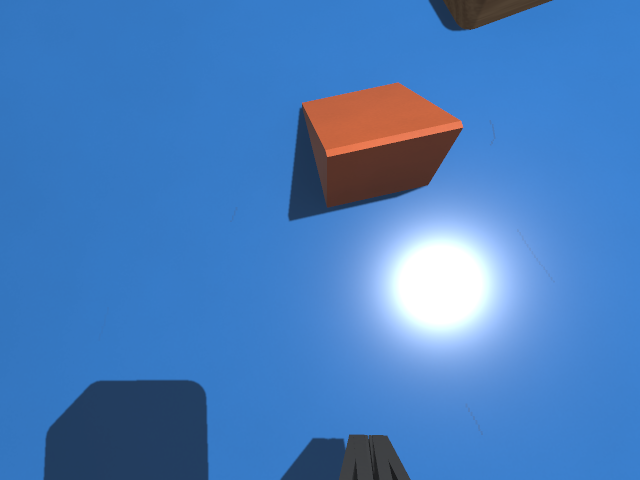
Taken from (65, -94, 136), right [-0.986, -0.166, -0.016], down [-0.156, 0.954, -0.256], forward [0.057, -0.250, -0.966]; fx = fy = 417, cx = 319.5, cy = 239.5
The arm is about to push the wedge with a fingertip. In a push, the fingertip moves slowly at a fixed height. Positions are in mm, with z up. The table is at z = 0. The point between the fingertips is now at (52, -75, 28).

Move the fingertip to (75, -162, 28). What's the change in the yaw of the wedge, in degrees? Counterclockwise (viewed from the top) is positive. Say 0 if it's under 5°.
-42
